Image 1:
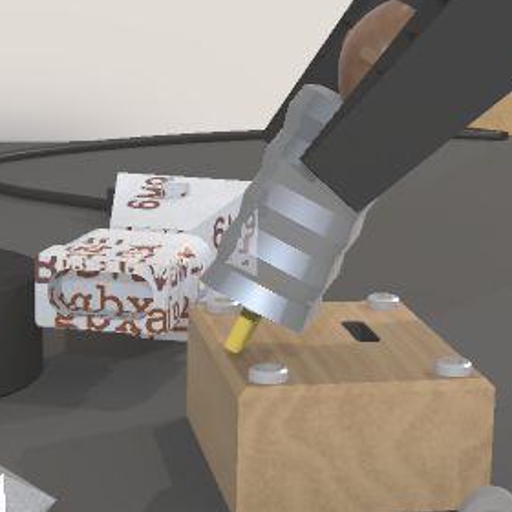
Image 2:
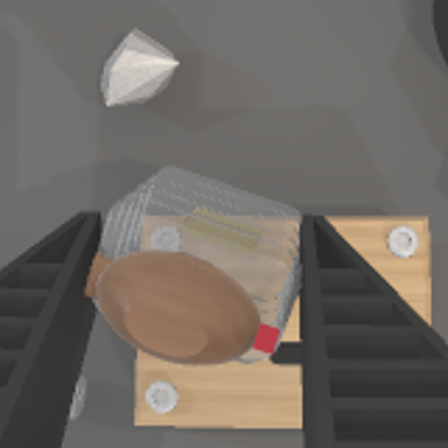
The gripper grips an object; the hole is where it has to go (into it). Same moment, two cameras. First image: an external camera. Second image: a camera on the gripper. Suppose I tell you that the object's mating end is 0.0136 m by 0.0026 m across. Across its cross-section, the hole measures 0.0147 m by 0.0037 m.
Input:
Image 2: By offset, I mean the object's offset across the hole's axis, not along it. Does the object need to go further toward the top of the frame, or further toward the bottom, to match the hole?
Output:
Further toward the bottom
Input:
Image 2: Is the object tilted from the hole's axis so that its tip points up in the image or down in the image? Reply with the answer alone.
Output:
Up
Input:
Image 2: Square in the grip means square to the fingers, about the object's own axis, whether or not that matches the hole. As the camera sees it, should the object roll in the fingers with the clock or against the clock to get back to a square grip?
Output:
against the clock
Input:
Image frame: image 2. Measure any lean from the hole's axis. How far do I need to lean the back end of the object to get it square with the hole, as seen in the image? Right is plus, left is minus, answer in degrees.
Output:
3°
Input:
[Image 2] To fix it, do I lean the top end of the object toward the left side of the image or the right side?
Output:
Right side
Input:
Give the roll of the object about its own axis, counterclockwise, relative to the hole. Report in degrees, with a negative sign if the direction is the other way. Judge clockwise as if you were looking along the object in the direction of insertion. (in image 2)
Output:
-20
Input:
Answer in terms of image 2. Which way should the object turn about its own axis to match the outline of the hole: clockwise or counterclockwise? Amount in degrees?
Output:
20° counterclockwise
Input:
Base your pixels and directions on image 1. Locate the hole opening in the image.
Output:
(360, 331)
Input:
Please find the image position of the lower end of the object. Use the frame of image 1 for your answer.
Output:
(236, 344)
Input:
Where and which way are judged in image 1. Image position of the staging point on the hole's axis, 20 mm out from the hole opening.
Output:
(364, 218)
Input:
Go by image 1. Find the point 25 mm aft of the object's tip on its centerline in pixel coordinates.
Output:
(307, 207)
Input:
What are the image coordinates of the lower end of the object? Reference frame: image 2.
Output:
(226, 223)
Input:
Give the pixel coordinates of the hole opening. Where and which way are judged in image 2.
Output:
(308, 353)
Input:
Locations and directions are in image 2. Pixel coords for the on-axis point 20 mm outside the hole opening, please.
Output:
(311, 343)
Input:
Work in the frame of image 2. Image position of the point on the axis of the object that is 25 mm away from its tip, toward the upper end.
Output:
(207, 256)
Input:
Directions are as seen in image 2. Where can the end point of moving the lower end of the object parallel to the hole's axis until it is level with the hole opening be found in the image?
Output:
(227, 226)
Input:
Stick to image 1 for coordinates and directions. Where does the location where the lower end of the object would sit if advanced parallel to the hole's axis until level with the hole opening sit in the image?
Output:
(236, 359)
